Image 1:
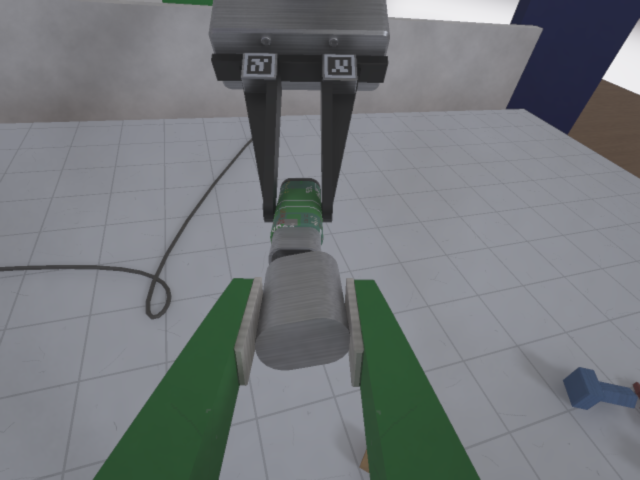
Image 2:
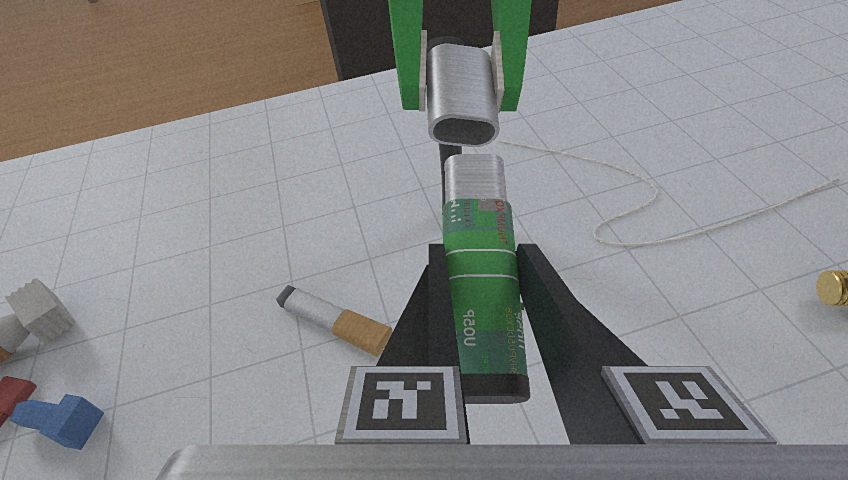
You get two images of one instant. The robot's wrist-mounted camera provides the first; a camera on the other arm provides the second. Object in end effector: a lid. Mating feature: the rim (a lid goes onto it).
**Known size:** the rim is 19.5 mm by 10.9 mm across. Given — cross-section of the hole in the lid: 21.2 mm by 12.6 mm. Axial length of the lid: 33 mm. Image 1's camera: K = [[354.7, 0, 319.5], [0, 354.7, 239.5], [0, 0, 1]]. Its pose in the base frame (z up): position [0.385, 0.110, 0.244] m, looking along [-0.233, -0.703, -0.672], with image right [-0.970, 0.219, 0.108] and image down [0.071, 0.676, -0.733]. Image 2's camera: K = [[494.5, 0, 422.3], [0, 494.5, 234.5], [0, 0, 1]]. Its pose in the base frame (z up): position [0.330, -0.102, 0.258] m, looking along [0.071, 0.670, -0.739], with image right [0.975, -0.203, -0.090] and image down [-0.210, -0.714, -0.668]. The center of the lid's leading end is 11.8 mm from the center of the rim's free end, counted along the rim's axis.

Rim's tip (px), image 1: (295, 260)

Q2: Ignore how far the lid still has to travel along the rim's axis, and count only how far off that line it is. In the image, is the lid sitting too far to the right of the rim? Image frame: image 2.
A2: No

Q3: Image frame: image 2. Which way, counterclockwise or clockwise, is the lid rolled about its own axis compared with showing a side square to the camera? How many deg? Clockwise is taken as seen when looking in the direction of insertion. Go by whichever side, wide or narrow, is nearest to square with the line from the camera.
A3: Counterclockwise, 19 degrees

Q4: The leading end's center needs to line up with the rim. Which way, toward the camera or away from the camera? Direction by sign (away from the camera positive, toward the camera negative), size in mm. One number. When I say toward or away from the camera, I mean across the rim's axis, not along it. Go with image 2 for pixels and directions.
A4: +2.5

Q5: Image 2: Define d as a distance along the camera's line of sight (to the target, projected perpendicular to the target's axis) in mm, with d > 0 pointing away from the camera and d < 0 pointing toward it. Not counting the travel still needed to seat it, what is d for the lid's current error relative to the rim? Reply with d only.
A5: -2.5

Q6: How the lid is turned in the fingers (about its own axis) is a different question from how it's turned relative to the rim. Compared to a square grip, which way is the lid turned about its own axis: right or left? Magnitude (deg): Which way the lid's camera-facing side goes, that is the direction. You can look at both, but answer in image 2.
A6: Right, 11 degrees

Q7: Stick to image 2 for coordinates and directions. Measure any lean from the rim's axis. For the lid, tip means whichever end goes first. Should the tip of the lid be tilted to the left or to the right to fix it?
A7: The tip should be tilted to the left.

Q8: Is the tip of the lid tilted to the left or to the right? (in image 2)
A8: The tip is tilted to the right.
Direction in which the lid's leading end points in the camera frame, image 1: [-0.05, -0.47, 0.88]
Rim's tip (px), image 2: (473, 164)
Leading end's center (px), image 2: (464, 132)
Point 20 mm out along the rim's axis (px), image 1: (292, 293)
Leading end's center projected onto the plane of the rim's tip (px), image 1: (303, 255)
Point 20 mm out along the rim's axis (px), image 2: (471, 117)
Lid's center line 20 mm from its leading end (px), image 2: (460, 88)
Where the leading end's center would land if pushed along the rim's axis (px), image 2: (465, 160)
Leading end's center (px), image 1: (302, 273)

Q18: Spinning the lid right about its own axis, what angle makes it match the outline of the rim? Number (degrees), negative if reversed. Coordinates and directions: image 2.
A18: -11
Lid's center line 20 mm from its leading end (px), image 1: (302, 312)

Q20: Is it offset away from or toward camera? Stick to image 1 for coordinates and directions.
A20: Toward

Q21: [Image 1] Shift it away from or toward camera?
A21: Away
